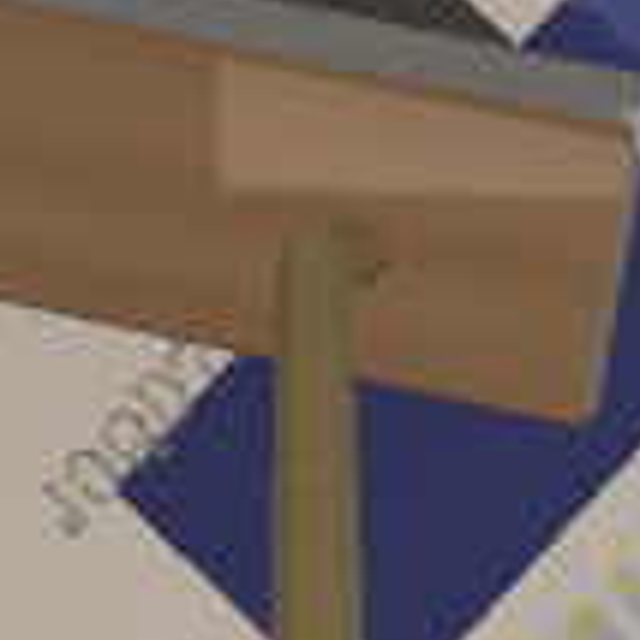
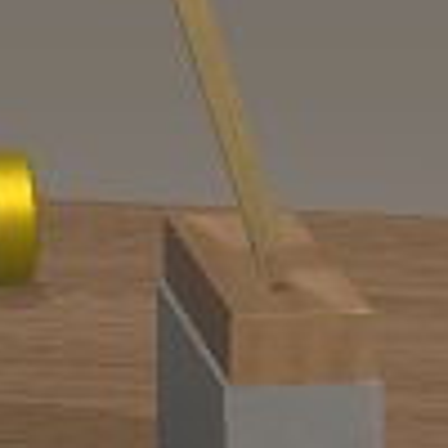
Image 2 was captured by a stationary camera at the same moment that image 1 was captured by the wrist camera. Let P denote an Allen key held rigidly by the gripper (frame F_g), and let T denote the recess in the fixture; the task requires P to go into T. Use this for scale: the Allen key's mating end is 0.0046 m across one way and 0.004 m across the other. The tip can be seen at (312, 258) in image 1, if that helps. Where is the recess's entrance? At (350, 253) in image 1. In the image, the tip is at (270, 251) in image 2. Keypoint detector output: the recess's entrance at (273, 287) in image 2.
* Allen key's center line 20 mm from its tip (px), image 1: (315, 432)
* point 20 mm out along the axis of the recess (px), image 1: (319, 309)
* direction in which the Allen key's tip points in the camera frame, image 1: [0.01, -0.28, 0.96]
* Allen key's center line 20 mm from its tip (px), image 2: (227, 115)
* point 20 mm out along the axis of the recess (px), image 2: (272, 136)
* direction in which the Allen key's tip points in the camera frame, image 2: [0.31, 0.81, 0.49]
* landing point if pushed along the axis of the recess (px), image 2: (270, 284)
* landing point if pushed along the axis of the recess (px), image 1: (319, 247)
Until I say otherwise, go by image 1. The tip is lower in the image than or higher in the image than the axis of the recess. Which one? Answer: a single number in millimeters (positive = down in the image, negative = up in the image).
-0.3
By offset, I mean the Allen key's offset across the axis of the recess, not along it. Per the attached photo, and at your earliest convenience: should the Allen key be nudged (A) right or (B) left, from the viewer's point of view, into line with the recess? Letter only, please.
A
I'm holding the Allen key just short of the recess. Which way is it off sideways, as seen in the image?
Left.
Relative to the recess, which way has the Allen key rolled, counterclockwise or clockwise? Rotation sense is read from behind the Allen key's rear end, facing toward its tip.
counterclockwise
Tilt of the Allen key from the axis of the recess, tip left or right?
left
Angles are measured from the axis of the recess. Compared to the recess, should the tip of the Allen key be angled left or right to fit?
Right.
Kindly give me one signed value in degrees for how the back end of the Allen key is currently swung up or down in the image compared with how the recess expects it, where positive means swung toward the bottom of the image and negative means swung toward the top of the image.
+19°
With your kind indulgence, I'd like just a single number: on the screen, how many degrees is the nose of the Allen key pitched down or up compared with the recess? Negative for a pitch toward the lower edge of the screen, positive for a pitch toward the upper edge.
+19°
